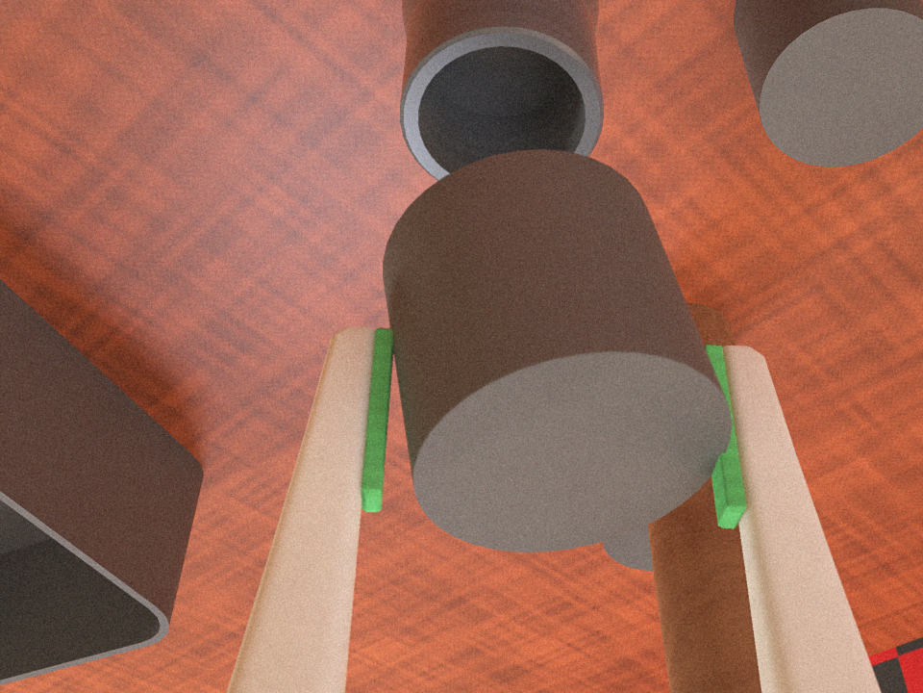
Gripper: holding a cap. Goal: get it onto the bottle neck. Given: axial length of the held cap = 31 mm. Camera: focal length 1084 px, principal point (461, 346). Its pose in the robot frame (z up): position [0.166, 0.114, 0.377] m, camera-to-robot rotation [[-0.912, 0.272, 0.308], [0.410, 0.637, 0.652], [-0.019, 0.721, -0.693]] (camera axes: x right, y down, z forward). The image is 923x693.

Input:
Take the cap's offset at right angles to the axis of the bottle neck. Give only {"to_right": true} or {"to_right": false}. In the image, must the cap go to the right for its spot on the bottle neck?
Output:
{"to_right": false}

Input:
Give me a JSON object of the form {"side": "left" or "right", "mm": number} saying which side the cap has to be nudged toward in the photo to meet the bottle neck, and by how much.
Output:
{"side": "left", "mm": 1.8}

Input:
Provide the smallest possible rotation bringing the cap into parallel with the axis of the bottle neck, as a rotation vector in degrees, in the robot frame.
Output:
[5, 8, 0]

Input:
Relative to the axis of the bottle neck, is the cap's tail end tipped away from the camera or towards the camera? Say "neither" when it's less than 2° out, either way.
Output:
neither

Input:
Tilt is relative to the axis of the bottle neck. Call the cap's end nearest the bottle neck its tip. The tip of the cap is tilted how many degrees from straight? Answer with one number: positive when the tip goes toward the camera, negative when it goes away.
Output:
+2°

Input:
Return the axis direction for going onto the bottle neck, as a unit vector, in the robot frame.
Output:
[0.00, 0.00, -1.00]

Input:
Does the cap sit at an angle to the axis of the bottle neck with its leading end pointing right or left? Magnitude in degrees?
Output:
left, 10°

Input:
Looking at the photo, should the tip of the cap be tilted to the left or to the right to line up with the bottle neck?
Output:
To the right.

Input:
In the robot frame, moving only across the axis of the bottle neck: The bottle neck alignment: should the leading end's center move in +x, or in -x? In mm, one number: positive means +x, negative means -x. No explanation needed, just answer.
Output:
1.5

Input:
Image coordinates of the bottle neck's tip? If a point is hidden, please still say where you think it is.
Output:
(501, 121)

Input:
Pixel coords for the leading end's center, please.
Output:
(518, 259)

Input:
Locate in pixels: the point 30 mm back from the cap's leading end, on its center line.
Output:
(570, 451)

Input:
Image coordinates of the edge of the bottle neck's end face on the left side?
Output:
(404, 123)

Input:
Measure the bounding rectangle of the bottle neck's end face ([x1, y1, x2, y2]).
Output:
[403, 33, 599, 198]

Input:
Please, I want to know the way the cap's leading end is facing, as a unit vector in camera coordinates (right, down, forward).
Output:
[-0.15, -0.73, 0.67]

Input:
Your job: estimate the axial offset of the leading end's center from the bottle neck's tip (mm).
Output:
28.9 mm

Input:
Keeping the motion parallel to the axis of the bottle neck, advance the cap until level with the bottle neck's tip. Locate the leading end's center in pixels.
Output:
(514, 123)

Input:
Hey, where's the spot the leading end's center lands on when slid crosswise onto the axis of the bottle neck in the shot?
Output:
(503, 256)
